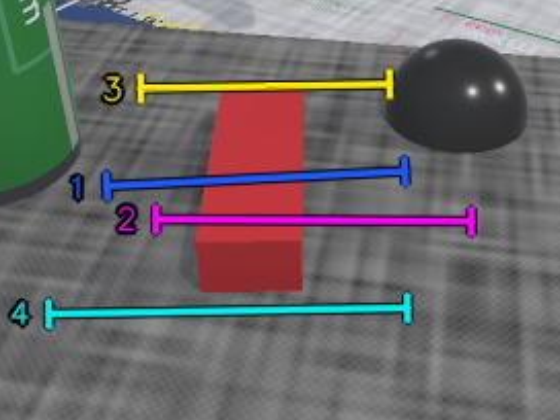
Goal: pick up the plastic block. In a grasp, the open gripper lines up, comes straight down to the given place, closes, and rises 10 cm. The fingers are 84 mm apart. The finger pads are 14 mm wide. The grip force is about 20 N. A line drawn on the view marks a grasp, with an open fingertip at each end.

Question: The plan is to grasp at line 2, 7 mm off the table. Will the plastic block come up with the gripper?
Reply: Yes
